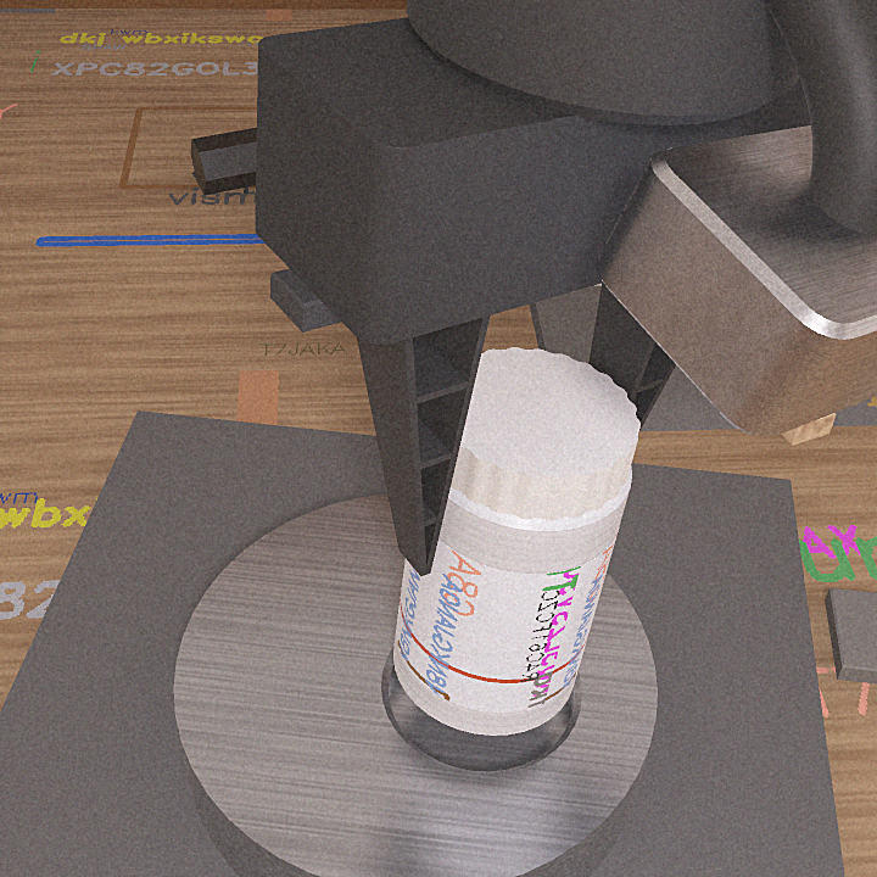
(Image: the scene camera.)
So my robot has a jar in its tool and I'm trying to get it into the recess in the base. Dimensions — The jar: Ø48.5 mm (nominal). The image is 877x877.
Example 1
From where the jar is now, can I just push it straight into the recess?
Not yet. Tilt the jar's tail end 4° left and 4° to the near side, pivoting on its lower end. Then push it straight in.
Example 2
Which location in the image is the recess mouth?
(481, 685)
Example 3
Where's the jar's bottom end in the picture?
(483, 664)
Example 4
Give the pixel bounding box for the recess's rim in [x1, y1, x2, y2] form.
[388, 611, 574, 767]
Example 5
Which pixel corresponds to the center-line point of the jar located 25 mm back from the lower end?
(496, 600)
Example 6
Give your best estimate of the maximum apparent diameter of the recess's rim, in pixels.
186 px
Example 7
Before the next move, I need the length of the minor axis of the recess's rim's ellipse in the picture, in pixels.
153 px
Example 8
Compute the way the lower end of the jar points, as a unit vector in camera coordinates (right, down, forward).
[-0.11, 0.77, 0.63]
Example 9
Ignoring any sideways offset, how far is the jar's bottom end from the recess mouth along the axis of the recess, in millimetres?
9.5 mm
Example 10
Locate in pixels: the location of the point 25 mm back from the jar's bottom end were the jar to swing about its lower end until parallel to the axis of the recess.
(489, 604)
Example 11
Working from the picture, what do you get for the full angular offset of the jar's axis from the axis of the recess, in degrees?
6°
